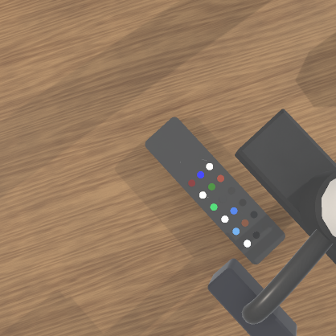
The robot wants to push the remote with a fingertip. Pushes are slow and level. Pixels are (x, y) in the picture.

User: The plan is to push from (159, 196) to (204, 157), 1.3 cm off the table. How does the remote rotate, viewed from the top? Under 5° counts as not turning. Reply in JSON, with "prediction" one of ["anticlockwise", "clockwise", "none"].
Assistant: {"prediction": "clockwise"}
